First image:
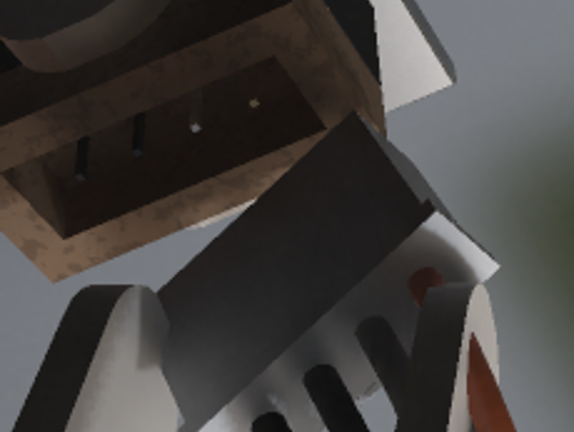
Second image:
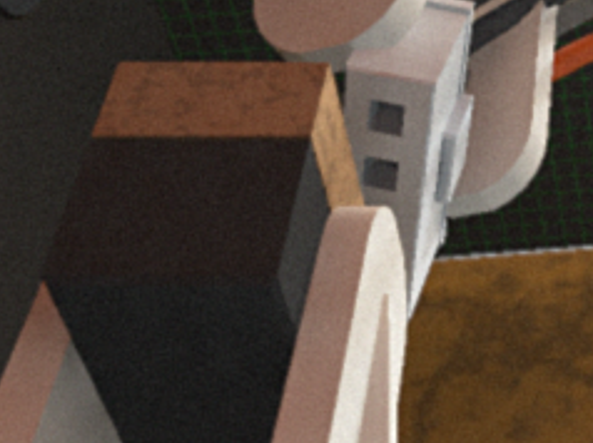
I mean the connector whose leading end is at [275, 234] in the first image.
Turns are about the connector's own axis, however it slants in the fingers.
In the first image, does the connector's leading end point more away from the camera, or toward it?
away
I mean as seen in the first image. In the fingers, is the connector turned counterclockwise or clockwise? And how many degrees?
31° counterclockwise
